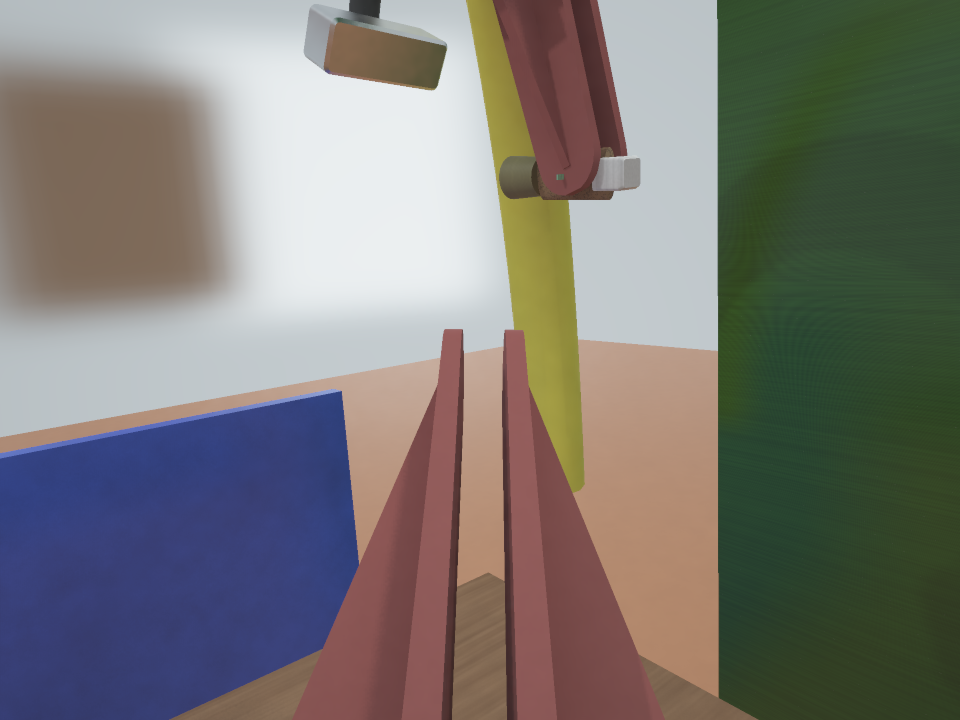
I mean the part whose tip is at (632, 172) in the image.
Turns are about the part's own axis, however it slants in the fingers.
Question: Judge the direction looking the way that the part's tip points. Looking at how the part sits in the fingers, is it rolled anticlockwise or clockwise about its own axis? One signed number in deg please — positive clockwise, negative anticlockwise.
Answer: 5
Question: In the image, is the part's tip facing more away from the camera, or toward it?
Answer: Toward
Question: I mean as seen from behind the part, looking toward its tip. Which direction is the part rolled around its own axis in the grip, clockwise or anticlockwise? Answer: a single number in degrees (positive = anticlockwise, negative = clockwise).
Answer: -5
